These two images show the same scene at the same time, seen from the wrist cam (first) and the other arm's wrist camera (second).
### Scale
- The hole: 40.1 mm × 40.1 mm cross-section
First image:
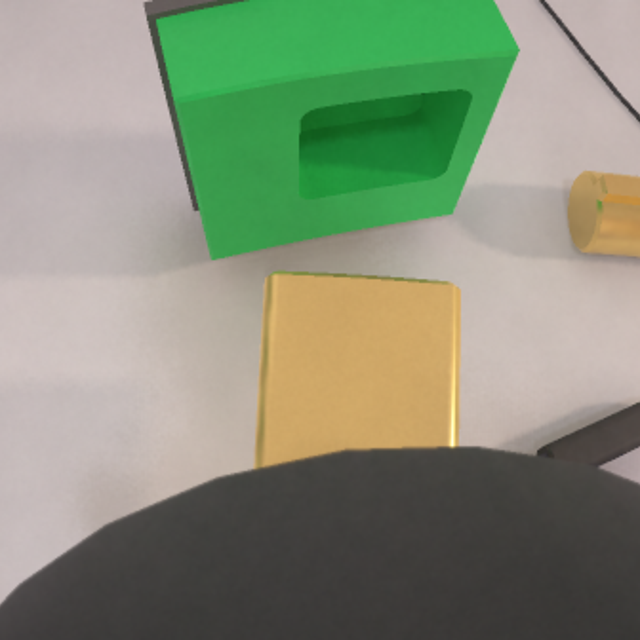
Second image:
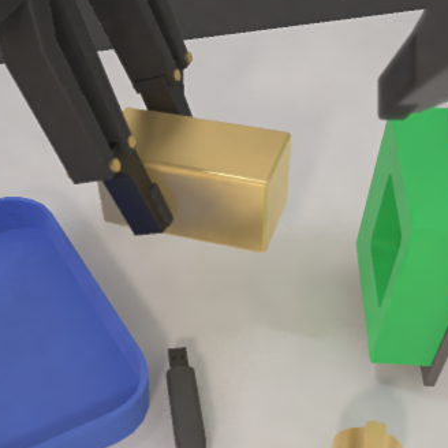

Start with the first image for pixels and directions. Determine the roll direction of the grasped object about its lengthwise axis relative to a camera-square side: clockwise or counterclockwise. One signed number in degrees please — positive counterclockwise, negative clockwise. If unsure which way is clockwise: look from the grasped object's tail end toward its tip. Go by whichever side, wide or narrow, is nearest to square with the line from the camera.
-4
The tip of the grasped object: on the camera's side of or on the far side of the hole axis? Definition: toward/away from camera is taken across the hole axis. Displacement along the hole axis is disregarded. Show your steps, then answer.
The first image: tip at x=357, y=305, hole at x=380, y=146
The second image: tip at x=278, y=194, hole at x=384, y=241
Let g be the gap along the axis, d the offset away from the first image's camera, and s the offset to the right in the first image
s ≈ -15.7 mm
In the first image it looks 30.2 mm out along the axis: 0.85 g + 0.53 d + 0.03 s = 30.2
In the second image it looks -17.2 mm across the axis (down is positive): 0.88 d + 0.48 s = -17.2
Solving: g = 42.9 mm, d = -11.0 mm
Answer: Camera's side
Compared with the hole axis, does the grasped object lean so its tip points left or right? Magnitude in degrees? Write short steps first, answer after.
Tip at x=357, y=305
30 mm back along its center line: x=352, y=445
If it were straight, that would be at x=395, y=440
The difference has a component of 42.4 px left
At about 4.95 px/mm, that's 42.4 / 4.95 = 8.6 mm
Its tail end leans asin(8.6 / 30) = 17° that way, so its tip points right
Answer: Right, 17°
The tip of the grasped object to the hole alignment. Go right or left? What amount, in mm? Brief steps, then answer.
Tip at x=357, y=305, hole at x=380, y=146
Gap along the axis ≈ 42.9 mm
Pushed straight in, it lands at x=308, y=142
Its miss has a component of 67.0 px left
Scale that way ≈ 4.26 px/mm
Offset = 67.0 / 4.26 = 15.7 mm
Answer: Right, 15.7 mm
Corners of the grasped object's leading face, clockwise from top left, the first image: x=270, y=270, x=456, y=282, x=426, y=334, x=276, y=325
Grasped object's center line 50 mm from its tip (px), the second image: x=165, y=173
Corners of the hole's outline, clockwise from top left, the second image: x=390, y=169, x=402, y=238, x=379, y=311, x=369, y=243
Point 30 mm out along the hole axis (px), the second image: x=309, y=237
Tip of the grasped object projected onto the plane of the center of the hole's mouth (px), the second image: x=383, y=198
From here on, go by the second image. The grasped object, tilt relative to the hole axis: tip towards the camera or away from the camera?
Towards
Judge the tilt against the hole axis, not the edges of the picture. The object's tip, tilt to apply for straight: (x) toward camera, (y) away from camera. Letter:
y
